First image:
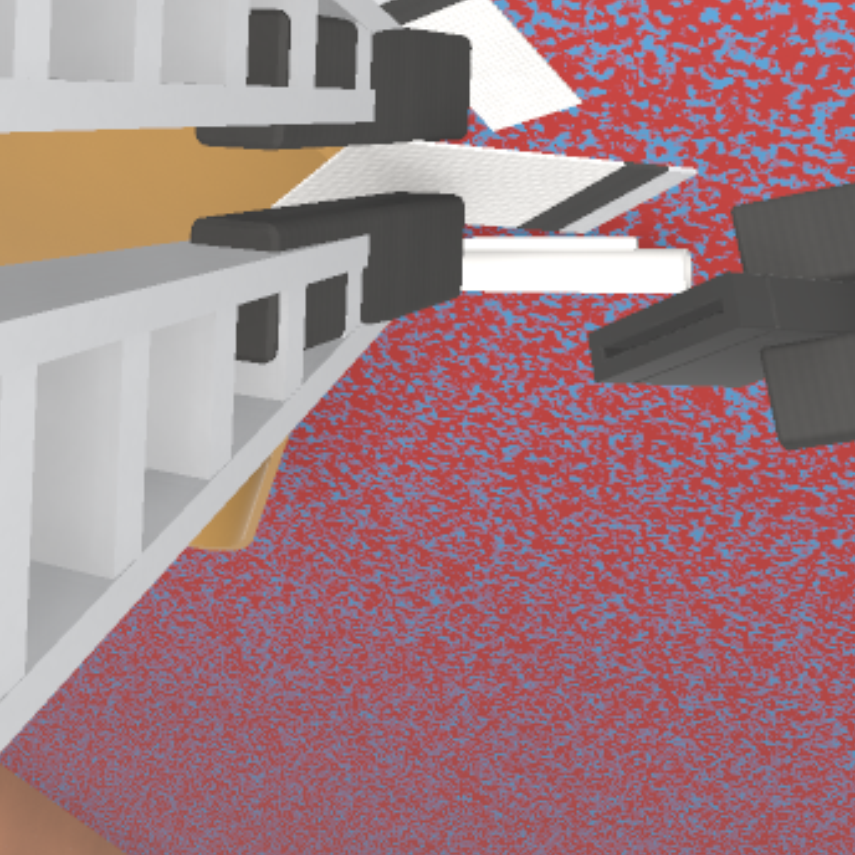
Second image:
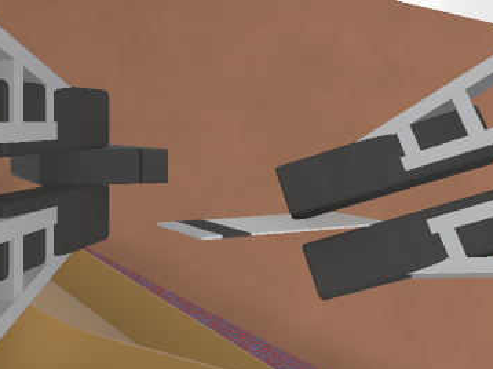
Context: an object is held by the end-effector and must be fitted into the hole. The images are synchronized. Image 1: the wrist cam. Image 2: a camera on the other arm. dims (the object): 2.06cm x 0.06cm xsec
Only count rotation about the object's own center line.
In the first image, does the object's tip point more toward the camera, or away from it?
away
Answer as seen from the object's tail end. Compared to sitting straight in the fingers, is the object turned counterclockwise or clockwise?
counterclockwise
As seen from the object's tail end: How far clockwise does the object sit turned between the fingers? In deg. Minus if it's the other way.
-25
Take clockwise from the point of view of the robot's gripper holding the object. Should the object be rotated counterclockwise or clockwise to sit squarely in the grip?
clockwise
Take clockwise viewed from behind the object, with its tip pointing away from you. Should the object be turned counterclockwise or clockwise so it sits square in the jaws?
clockwise
